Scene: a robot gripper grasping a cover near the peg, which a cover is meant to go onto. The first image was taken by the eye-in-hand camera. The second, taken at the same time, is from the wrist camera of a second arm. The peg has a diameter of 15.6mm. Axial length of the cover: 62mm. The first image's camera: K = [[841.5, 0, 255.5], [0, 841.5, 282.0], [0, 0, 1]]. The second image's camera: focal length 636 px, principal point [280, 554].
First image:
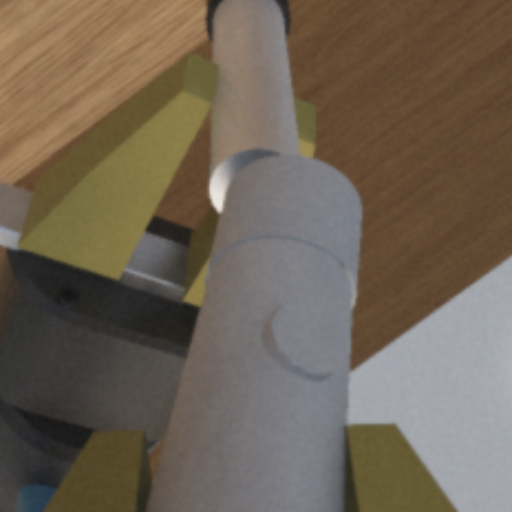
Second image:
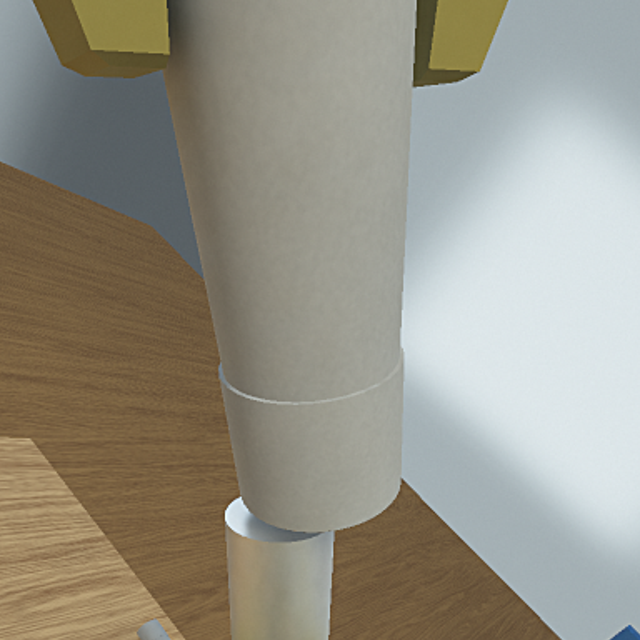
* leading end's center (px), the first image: [292, 208]
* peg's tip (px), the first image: [256, 189]
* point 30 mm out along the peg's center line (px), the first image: [263, 315]
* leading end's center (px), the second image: [319, 482]
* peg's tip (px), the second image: [280, 513]
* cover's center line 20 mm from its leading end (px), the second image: [309, 345]
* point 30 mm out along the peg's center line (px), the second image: [280, 287]
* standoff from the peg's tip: 4 mm
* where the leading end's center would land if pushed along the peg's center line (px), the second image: [318, 508]
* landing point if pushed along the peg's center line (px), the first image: [291, 193]
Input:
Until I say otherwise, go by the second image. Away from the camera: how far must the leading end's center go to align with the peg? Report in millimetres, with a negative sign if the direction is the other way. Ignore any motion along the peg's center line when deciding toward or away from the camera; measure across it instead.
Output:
-2
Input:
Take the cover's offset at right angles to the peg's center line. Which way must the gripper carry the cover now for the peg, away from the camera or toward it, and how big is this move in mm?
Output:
Toward the camera, 2 mm.
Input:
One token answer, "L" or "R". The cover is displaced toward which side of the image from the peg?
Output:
R
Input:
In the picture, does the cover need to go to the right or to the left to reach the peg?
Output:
It needs to go to the left.
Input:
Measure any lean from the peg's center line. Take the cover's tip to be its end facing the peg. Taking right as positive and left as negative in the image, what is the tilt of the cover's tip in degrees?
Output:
6°
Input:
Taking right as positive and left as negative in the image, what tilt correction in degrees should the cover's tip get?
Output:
-6°
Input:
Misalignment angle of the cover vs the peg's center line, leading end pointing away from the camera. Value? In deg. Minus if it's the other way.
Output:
9
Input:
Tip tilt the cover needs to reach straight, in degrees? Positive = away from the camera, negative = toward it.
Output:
-9°
